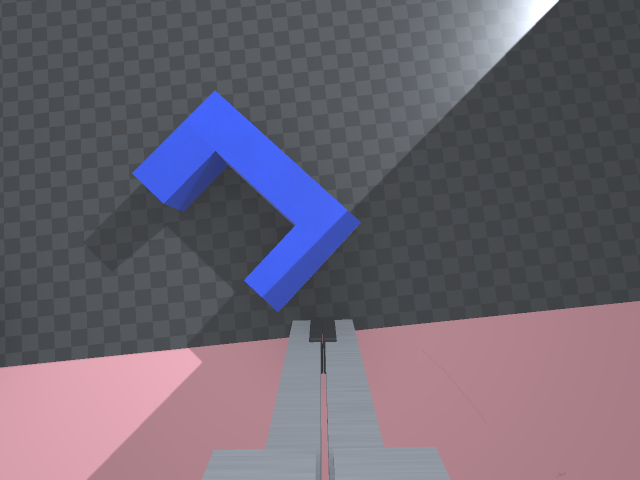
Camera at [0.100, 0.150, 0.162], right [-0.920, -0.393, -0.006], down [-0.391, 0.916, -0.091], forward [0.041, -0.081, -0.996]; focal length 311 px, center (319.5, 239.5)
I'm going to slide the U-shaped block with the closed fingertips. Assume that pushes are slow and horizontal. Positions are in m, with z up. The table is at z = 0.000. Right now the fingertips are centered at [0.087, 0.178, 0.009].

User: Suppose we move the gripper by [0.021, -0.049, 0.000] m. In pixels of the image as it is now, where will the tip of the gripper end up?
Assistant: [322, 221]

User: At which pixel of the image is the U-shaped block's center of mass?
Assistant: [258, 194]

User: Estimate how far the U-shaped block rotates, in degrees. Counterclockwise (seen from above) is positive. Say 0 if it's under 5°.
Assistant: 13
